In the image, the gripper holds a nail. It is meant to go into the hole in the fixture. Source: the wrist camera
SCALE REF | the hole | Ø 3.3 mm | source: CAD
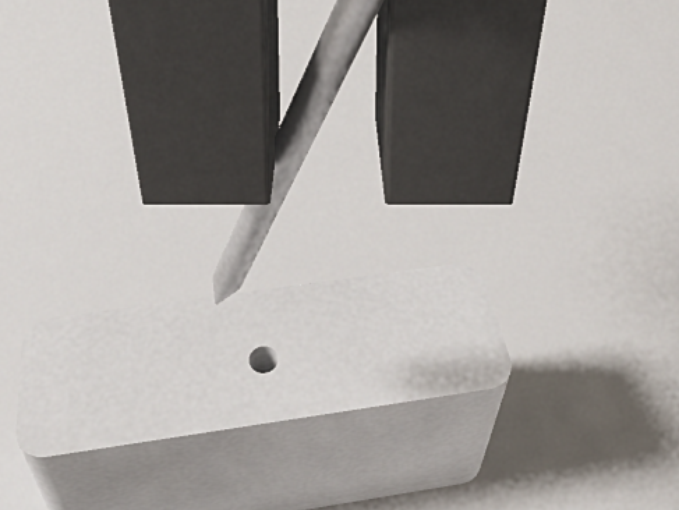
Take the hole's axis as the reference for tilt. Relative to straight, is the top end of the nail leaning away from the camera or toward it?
It leans 3.4 degrees toward the camera.

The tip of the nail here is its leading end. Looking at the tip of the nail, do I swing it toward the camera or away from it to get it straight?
Toward

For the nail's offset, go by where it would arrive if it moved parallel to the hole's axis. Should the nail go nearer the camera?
No

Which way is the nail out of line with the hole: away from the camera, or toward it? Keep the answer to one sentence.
It is out of line toward the camera.

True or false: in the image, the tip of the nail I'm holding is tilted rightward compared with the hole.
False

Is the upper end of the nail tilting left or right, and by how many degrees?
Right, 16.5 degrees

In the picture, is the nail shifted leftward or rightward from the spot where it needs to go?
It's shifted leftward.

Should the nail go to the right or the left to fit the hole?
It should go to the right.
